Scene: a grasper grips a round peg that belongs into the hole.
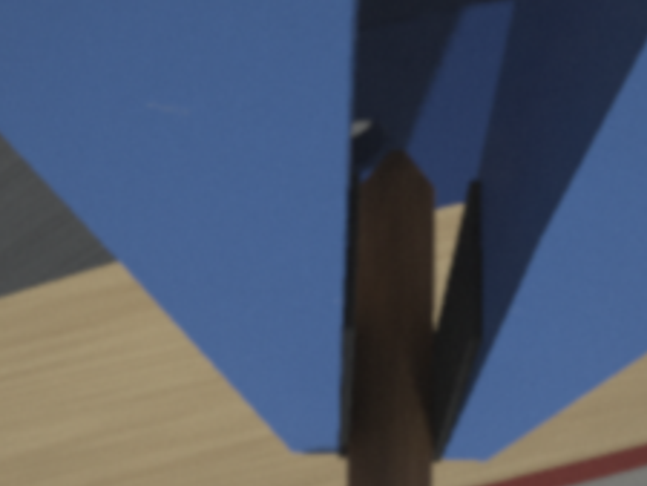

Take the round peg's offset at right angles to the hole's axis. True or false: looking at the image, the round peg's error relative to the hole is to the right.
True

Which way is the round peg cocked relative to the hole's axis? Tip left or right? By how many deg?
right, 18.6 degrees
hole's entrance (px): [352, 149]
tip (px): [398, 154]
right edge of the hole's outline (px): [388, 136]
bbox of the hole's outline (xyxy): [314, 125, 389, 173]
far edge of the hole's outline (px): [360, 168]
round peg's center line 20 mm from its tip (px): [394, 291]
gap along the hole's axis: 3 mm
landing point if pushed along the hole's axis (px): [391, 137]
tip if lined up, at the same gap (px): [358, 167]
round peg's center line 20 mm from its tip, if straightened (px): [448, 284]
